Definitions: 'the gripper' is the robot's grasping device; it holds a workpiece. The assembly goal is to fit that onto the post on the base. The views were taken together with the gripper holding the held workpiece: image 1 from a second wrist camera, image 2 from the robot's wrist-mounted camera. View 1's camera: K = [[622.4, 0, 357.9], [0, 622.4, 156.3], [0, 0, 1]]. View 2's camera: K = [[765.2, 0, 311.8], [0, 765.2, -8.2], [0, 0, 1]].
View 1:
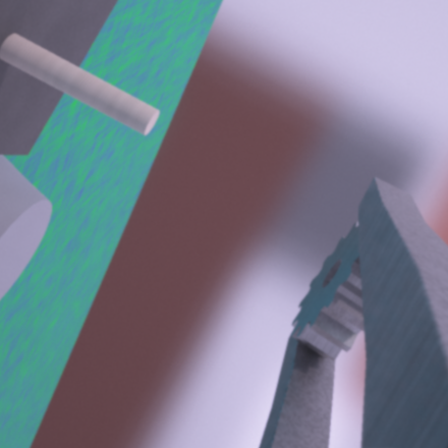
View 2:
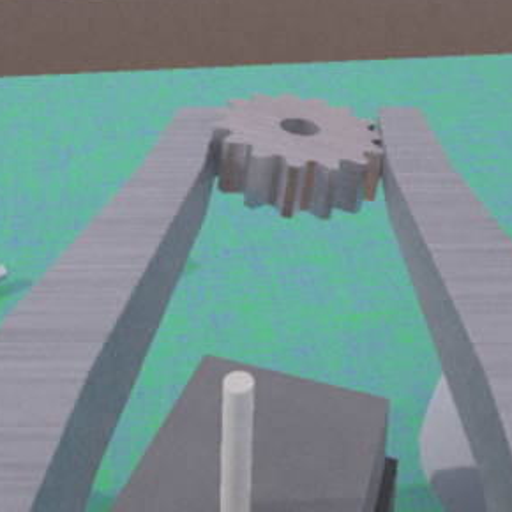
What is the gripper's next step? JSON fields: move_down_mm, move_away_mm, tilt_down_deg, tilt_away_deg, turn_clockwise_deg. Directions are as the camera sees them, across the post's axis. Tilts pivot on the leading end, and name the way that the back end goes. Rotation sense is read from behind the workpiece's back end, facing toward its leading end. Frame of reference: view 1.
{"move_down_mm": -10.7, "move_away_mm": 2.6, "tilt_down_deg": -6, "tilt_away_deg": -2, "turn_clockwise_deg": 0}
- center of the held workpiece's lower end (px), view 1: [331, 273]
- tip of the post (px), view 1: [152, 122]
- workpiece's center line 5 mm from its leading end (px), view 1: [350, 285]
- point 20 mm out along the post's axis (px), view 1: [233, 166]
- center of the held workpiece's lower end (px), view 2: [292, 173]
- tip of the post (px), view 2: [238, 382]
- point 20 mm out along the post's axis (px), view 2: [240, 296]
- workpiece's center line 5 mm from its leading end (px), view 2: [296, 148]
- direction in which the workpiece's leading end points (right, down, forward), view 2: [-0.15, 0.96, 0.23]
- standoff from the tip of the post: 50 mm
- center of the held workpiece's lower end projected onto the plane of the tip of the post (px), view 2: [282, 406]
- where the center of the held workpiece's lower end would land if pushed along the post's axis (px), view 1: [124, 165]

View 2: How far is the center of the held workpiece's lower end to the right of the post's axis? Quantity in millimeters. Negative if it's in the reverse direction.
9
